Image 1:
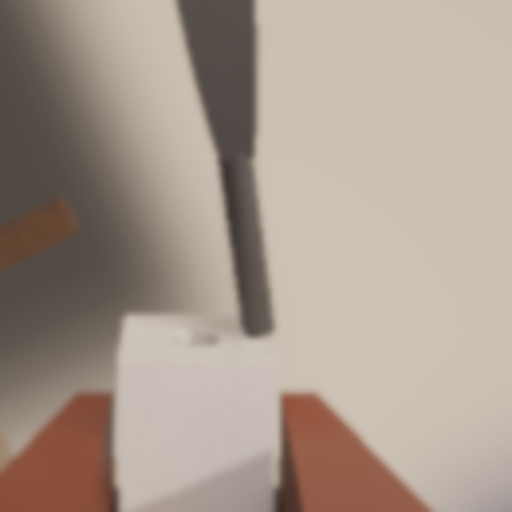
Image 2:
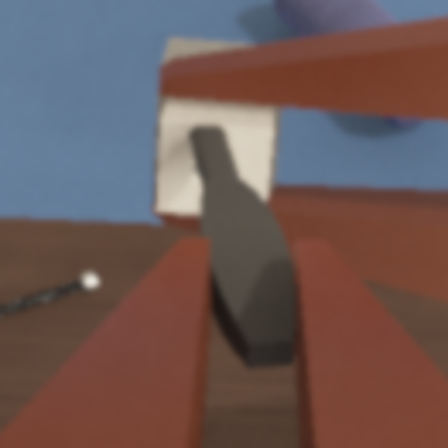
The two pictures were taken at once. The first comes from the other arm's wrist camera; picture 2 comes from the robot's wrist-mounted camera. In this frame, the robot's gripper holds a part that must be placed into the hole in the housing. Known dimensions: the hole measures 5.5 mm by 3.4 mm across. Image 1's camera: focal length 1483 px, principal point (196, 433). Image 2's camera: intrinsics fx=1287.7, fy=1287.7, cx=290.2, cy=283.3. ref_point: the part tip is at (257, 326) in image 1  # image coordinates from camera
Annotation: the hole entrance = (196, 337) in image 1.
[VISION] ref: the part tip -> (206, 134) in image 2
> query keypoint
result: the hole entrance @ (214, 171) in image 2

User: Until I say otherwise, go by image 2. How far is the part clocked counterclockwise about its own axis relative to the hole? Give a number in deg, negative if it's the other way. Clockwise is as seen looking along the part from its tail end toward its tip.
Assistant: 3.9
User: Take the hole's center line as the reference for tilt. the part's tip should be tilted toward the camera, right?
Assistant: no
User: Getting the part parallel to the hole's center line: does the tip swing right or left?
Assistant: right
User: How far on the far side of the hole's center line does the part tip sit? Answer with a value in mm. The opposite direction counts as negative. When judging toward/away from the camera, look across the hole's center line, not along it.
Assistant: -4.9
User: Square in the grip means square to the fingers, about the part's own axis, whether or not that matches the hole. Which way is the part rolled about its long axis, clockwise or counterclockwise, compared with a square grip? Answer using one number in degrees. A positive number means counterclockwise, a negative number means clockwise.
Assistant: -0.7
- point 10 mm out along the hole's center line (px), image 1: (196, 215)
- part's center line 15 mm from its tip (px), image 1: (234, 151)
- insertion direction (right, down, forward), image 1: [0.00, 0.94, 0.33]
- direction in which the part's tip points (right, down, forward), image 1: [0.14, 0.86, 0.48]
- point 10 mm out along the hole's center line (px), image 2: (211, 197)
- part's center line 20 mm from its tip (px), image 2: (229, 211)
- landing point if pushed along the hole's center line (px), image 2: (207, 132)
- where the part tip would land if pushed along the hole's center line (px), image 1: (257, 333)
